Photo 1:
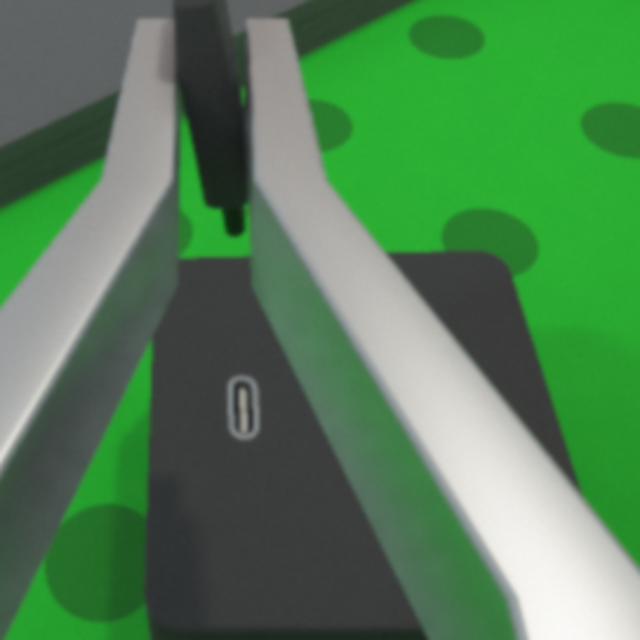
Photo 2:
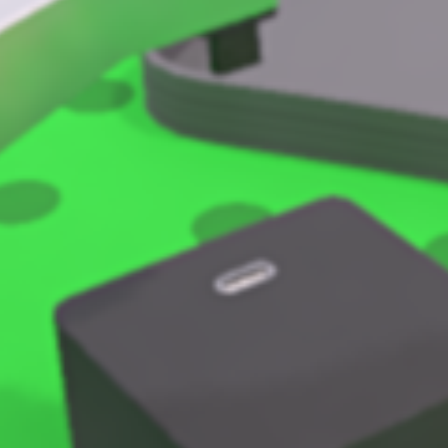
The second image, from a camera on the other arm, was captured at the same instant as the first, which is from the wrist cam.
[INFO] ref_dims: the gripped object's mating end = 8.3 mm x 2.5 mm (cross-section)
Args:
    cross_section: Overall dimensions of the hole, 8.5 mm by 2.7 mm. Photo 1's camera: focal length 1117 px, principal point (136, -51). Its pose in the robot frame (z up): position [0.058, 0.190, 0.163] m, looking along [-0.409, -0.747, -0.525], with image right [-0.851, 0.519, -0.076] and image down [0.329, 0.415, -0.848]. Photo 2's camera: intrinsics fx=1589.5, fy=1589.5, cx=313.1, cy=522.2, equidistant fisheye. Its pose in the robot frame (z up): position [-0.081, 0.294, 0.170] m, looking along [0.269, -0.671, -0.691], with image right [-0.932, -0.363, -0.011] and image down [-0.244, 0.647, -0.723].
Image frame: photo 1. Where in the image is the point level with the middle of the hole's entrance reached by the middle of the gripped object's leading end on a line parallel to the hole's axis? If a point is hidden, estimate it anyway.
(243, 406)

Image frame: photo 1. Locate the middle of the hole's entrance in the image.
(243, 406)

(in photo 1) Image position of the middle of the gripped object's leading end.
(235, 212)

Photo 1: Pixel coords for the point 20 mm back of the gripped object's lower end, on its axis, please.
(211, 82)

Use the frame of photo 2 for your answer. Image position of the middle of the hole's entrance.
(245, 277)

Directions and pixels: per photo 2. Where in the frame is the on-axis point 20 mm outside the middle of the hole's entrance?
(240, 166)

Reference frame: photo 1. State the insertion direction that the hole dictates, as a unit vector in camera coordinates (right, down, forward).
[0.08, 0.85, 0.52]

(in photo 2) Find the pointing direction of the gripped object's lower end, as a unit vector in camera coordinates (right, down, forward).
[0.07, 0.78, 0.63]

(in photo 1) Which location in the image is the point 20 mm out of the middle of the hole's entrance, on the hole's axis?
(239, 307)

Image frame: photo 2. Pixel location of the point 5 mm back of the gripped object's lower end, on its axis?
(233, 36)

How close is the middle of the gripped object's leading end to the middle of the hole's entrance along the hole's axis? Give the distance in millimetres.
36.4 mm

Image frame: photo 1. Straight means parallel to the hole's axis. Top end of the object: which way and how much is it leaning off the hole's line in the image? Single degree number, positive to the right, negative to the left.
-6°

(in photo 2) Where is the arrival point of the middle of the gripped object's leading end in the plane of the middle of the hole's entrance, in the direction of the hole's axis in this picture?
(245, 277)

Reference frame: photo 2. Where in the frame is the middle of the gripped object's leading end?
(236, 68)
